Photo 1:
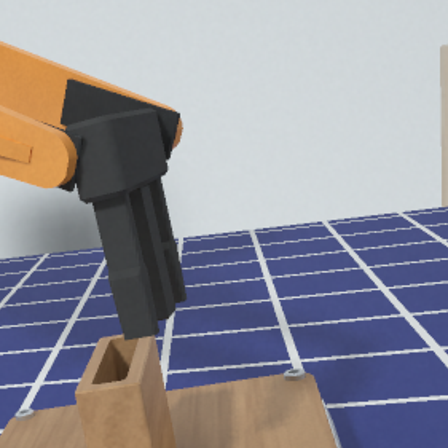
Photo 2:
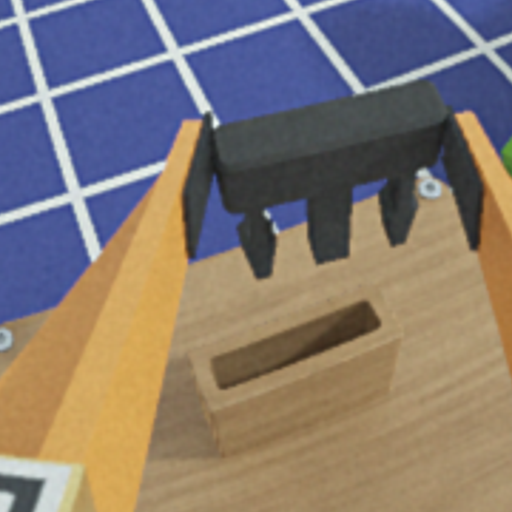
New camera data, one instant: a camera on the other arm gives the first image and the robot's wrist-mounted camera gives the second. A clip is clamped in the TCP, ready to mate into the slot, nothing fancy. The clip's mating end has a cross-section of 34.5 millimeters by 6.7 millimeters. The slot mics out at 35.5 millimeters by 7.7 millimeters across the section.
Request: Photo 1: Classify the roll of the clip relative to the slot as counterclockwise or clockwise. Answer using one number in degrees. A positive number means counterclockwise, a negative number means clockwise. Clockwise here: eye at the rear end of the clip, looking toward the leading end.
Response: -9

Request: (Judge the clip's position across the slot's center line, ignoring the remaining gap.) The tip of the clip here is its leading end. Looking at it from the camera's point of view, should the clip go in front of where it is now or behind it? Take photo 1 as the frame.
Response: behind

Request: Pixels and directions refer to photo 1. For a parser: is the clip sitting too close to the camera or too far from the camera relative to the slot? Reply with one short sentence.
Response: It is too close to the camera.

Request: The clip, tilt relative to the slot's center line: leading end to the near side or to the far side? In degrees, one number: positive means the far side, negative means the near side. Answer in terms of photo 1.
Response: -2

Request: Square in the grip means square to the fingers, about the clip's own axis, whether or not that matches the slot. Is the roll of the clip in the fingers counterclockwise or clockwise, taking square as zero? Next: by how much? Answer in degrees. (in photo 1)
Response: Counterclockwise, 14°

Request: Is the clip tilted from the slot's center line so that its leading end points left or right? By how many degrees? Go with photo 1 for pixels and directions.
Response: Right, 2°

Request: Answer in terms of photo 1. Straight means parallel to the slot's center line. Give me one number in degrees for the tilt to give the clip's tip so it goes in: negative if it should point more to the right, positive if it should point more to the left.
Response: +2°

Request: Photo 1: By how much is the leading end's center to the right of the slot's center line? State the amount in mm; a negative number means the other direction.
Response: 10.5

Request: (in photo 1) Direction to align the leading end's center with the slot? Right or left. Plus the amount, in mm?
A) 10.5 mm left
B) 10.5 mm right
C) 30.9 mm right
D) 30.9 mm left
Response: A

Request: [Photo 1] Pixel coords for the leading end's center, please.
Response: (157, 317)

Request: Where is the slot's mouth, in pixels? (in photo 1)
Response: (117, 357)

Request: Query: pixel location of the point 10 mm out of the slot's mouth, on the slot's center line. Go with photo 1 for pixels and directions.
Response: (108, 316)

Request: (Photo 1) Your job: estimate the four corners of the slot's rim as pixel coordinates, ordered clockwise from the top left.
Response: (110, 339), (140, 334), (125, 380), (90, 385)

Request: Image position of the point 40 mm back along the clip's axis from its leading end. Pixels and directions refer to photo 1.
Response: (115, 128)

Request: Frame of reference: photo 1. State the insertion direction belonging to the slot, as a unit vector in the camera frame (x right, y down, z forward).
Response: [0.22, 0.94, 0.27]

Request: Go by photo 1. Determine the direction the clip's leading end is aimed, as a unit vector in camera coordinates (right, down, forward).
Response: [0.24, 0.94, 0.24]

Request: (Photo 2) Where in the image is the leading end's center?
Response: (328, 248)

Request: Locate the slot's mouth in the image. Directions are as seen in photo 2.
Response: (295, 344)

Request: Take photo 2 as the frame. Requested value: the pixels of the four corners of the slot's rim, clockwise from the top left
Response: (205, 359), (367, 297), (384, 327), (219, 392)

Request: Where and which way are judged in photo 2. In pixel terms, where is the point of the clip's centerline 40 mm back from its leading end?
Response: (329, 130)

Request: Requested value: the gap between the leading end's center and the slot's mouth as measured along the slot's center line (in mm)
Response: 10.9 mm

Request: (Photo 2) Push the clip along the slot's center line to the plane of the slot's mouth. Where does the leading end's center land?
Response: (326, 275)

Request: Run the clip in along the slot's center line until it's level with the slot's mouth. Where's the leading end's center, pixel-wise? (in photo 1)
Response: (167, 366)

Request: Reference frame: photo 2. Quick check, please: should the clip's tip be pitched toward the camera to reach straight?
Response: Yes
